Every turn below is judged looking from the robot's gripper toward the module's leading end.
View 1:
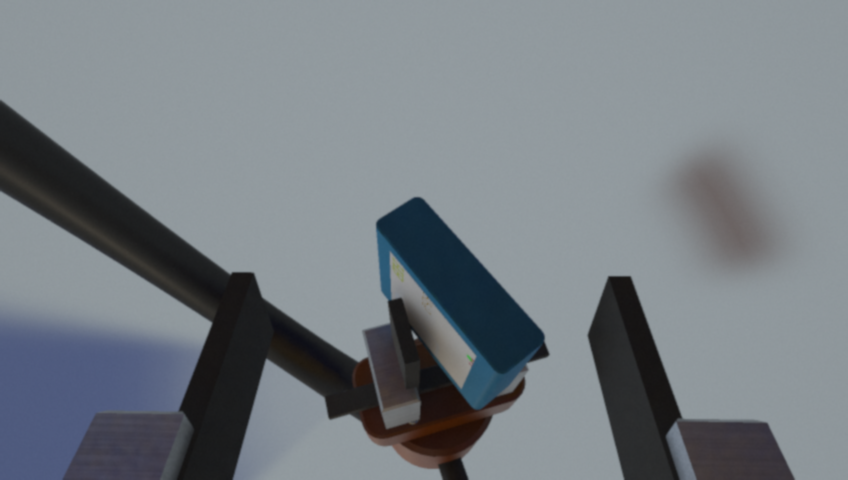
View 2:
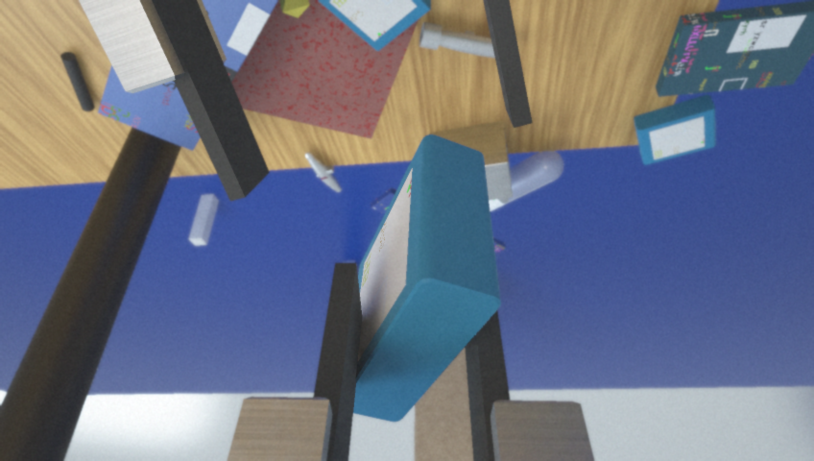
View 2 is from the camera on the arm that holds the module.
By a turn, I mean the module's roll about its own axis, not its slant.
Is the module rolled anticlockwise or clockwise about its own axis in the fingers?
Clockwise

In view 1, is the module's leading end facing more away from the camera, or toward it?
Toward

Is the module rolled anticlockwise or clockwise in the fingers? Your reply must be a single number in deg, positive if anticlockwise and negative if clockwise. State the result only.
-22
